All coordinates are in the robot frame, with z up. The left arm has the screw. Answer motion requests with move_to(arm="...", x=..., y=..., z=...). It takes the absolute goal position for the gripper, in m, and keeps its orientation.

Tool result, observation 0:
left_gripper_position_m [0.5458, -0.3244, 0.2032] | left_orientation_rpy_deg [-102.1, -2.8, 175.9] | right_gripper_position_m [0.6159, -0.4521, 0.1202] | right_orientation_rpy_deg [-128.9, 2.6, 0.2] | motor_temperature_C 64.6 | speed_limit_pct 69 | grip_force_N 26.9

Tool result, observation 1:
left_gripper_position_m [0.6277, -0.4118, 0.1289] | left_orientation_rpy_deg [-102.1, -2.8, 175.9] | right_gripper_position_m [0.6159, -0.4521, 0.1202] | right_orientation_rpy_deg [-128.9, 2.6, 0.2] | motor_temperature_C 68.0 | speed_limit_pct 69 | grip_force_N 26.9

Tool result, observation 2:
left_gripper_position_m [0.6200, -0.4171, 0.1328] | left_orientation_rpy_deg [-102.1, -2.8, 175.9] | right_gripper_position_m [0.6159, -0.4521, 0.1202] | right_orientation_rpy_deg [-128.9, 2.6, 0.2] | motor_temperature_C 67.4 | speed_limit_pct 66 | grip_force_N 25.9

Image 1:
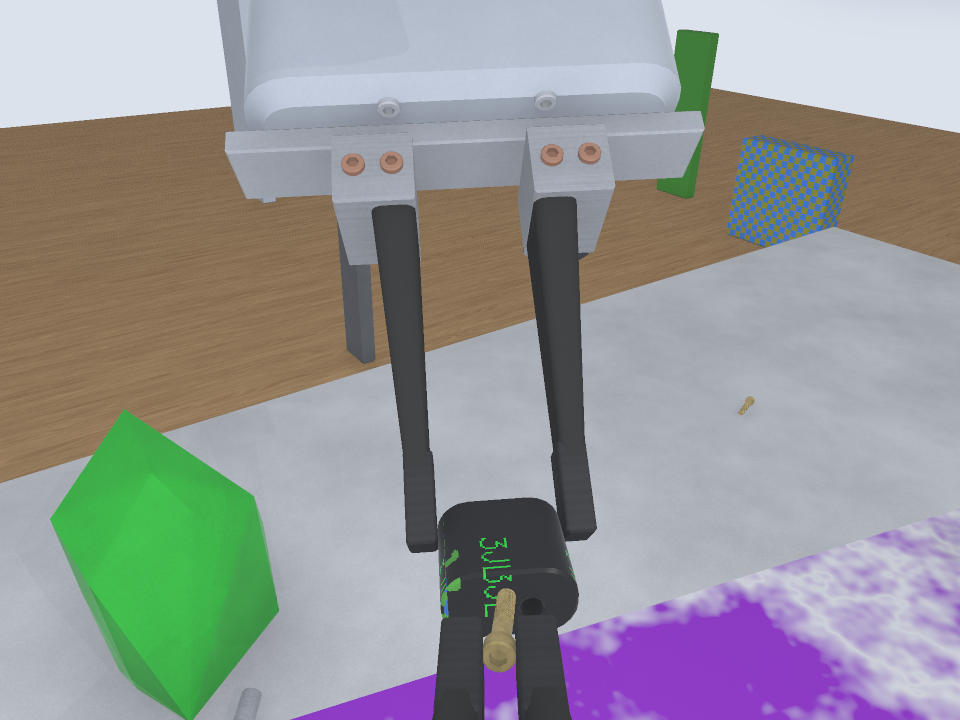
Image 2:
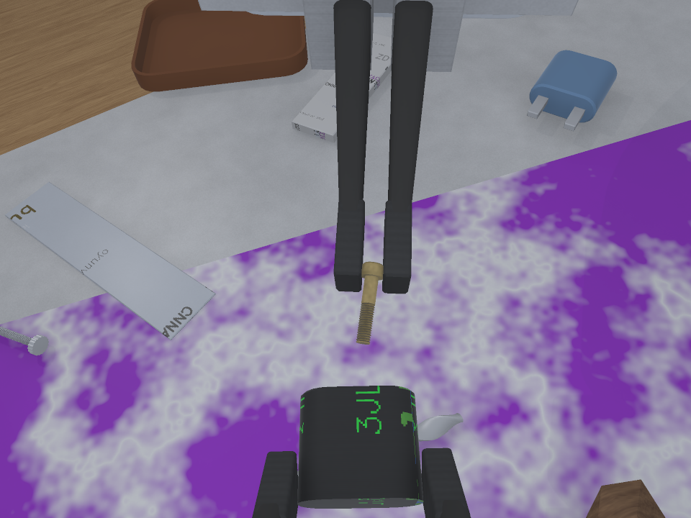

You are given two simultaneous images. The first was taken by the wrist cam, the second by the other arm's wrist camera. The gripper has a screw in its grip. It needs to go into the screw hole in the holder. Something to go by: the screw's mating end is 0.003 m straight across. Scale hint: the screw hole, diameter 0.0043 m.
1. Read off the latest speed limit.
66%
